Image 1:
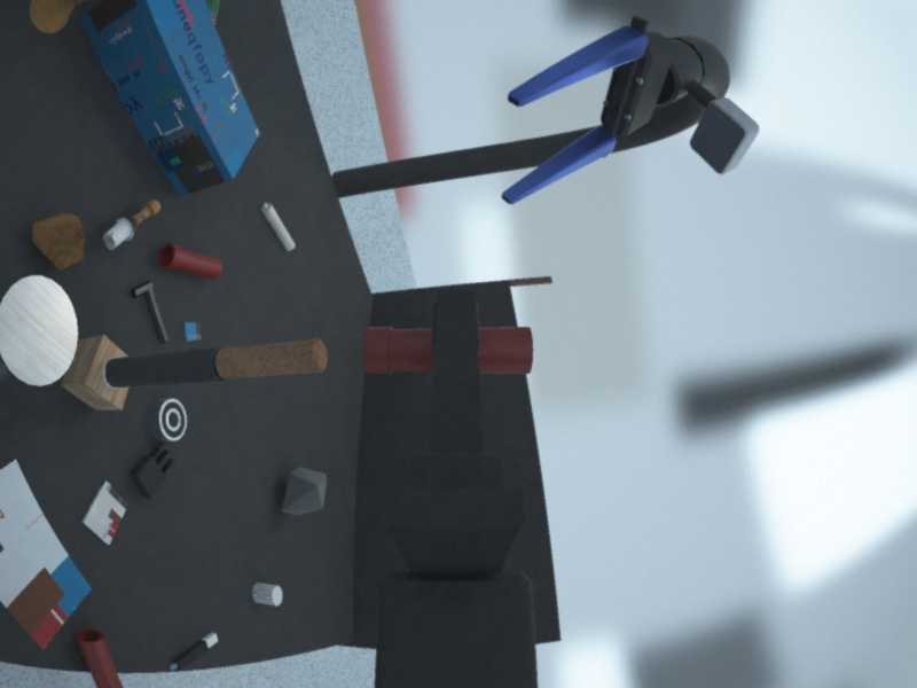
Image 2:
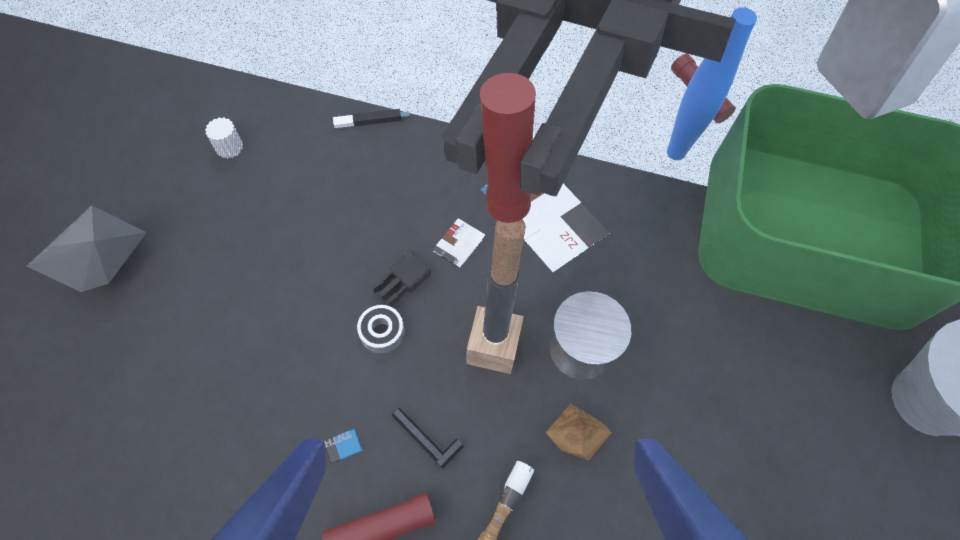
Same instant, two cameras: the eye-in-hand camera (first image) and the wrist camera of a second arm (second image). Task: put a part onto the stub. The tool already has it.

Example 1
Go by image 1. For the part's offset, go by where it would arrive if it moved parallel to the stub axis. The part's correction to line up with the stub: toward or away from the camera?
Toward

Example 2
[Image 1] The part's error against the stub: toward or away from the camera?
Away

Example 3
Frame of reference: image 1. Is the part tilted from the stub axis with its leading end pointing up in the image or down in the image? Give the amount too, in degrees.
Up, 5°

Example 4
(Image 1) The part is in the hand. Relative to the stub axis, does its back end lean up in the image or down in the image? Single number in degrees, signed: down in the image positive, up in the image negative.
5

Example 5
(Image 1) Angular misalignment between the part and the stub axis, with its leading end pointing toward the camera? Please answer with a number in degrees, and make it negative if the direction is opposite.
3

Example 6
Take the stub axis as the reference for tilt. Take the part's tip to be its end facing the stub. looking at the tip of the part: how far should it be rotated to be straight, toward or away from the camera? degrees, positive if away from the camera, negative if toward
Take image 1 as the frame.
+3°

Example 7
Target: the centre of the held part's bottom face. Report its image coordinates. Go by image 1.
(368, 350)

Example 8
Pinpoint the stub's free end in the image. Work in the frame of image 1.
(322, 355)

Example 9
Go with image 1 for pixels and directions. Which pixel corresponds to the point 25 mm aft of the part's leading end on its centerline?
(432, 350)

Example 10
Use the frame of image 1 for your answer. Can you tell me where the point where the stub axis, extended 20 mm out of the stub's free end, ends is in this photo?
(370, 350)

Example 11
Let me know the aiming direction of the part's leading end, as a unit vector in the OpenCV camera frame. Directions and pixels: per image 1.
[-1.00, 0.00, 0.00]

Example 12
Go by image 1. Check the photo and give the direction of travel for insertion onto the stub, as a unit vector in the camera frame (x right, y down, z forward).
[-0.99, 0.09, 0.04]

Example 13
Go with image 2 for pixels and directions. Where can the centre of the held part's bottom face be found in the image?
(508, 205)

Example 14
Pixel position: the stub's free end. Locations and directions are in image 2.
(510, 225)

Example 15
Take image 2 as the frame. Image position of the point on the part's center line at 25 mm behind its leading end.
(508, 166)

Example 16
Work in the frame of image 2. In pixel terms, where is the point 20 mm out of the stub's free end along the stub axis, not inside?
(514, 200)

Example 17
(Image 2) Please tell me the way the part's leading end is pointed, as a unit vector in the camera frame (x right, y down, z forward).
[0.05, 0.50, 0.87]

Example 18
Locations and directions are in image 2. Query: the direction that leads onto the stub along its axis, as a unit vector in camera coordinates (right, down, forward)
[-0.03, 0.44, 0.90]

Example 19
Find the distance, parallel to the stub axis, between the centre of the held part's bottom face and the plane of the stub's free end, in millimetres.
18.7 mm

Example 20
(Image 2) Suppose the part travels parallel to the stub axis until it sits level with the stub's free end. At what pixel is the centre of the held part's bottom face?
(505, 227)

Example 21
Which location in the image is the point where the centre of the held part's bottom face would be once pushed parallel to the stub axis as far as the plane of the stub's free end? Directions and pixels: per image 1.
(324, 354)

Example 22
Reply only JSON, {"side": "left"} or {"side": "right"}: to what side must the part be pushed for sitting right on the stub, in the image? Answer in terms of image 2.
{"side": "right"}

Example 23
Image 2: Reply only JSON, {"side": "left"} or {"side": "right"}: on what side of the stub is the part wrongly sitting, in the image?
{"side": "left"}
